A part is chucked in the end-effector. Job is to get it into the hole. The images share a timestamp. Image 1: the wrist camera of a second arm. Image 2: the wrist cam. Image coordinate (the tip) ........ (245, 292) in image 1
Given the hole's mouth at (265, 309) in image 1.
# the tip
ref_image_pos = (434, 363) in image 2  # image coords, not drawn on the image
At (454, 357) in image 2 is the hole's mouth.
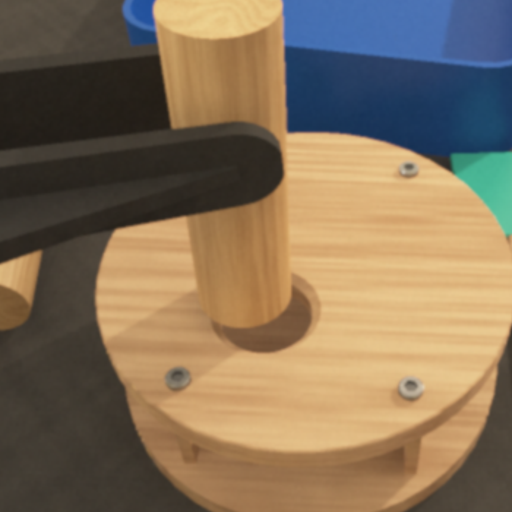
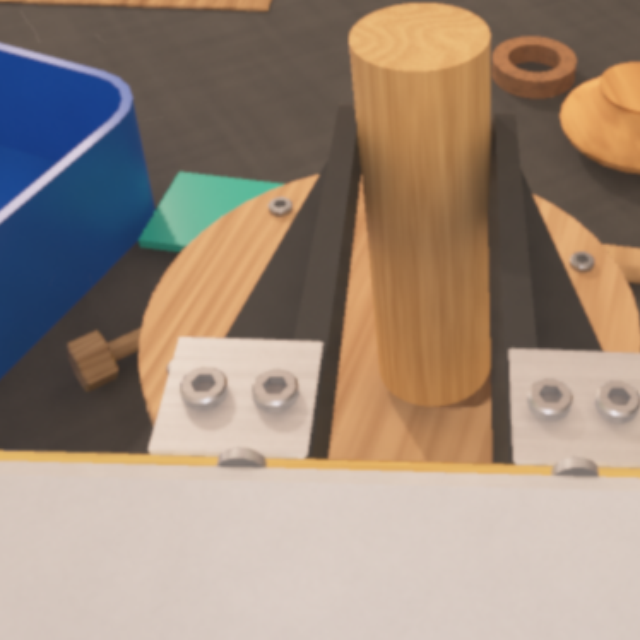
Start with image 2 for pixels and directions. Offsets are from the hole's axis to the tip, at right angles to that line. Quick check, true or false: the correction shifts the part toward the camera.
False
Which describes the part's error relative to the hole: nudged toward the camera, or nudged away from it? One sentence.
It's nudged toward the camera.
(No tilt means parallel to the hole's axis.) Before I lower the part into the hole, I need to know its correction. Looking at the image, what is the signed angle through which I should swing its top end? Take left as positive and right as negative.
-2°
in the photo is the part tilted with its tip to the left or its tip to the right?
right
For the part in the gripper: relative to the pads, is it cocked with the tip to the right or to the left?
right
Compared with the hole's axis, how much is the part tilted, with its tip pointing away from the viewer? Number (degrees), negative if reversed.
-2
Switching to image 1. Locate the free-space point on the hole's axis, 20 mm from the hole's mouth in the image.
(258, 251)
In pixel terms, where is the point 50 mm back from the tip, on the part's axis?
(228, 110)
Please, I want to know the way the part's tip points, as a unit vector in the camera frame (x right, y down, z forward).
[-0.02, 0.70, 0.71]
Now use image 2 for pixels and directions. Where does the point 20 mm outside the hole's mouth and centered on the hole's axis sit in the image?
(456, 284)
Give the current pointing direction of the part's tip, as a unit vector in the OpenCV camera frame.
[-0.01, 0.81, 0.59]
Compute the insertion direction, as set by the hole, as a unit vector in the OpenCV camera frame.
[-0.05, 0.78, 0.62]
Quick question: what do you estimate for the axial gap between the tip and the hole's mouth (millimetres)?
3 mm
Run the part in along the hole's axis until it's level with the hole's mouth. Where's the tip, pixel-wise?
(434, 373)
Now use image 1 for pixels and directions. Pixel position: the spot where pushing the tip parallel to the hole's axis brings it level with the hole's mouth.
(246, 299)
